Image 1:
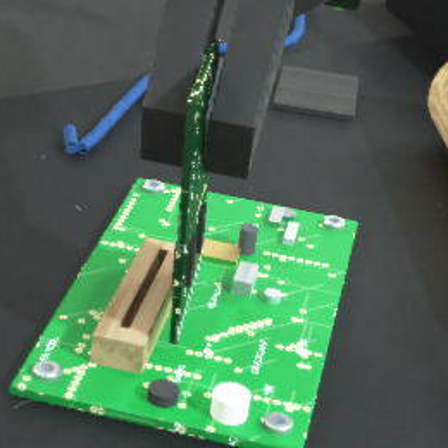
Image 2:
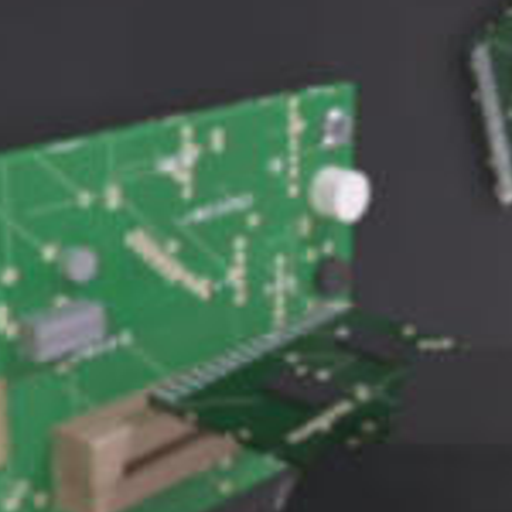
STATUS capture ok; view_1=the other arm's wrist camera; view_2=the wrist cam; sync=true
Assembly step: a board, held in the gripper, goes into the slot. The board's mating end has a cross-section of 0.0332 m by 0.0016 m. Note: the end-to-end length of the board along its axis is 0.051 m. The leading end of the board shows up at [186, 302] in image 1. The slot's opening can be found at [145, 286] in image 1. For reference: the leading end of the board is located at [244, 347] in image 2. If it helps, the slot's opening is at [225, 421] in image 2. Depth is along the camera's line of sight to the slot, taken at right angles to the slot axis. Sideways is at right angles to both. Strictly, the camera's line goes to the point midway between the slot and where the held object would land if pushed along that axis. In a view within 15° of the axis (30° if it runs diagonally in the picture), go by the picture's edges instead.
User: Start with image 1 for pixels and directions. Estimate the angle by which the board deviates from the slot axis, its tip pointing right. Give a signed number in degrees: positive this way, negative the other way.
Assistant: +2
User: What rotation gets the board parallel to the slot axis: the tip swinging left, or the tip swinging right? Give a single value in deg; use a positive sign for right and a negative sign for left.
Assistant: -2
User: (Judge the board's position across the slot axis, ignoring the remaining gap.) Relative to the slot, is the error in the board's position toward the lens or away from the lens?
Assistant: Toward the lens
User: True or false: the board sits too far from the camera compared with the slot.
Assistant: False
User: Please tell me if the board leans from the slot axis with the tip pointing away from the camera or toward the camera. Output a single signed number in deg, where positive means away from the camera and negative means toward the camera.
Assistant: -1
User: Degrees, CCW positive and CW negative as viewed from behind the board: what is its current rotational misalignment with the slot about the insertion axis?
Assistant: 4°
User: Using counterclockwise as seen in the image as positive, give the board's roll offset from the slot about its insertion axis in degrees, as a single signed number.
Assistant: 4
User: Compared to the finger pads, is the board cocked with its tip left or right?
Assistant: right
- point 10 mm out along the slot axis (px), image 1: [149, 244]
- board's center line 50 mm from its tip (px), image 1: [204, 71]
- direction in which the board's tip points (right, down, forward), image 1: [-0.06, 0.89, 0.46]
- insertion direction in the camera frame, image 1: [-0.10, 0.88, 0.47]
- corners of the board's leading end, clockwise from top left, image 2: [144, 393], [329, 298], [329, 309], [145, 404]
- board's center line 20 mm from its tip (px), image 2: [365, 394]
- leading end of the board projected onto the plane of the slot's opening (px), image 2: [243, 347]
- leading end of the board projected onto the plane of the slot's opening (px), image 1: [185, 303]
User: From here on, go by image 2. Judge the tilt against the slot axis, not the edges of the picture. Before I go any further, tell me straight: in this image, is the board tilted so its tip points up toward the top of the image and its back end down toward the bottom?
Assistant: Yes
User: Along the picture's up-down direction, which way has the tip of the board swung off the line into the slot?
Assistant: Upward
